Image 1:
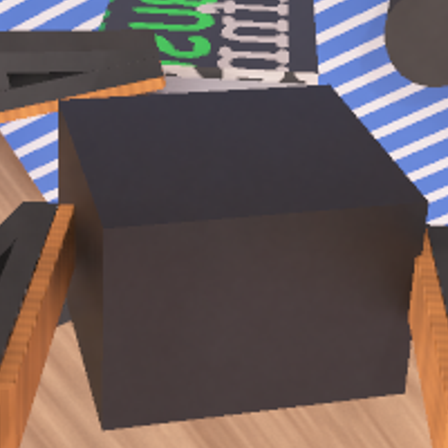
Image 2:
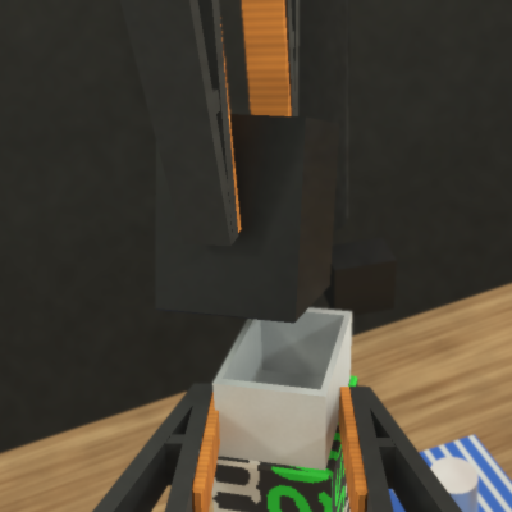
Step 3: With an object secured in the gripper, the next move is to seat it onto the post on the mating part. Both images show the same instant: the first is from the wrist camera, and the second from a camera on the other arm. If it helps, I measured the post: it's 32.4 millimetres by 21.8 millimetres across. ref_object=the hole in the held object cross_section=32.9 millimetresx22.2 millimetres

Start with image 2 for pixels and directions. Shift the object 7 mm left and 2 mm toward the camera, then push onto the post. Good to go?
No. That move goes the wrong way. Swing the object's rear end 4° left and 16° toward the camera, pivoting on its leading end. Move the object 7 mm right and 2 mm toward the camera. Then guide it straight on.
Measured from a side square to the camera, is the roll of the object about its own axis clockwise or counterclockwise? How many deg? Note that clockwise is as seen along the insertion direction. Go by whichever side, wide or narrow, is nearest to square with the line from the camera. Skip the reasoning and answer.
Clockwise, 15°
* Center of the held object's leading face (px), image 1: (193, 179)
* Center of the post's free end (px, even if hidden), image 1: (192, 193)
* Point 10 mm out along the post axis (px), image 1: (188, 226)
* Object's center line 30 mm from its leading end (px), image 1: (253, 295)
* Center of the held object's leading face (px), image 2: (251, 297)
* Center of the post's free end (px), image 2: (287, 344)
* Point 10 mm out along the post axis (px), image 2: (286, 302)
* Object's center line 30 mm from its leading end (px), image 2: (256, 143)
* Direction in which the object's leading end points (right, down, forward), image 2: [-0.05, 0.97, 0.24]
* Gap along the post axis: 10 mm
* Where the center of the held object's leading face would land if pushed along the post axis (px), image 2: (253, 340)
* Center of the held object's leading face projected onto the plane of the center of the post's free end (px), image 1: (198, 147)
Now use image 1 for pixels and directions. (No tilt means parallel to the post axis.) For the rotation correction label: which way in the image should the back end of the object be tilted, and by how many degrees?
Left, 17°
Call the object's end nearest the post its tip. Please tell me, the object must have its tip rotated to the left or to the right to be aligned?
To the right.
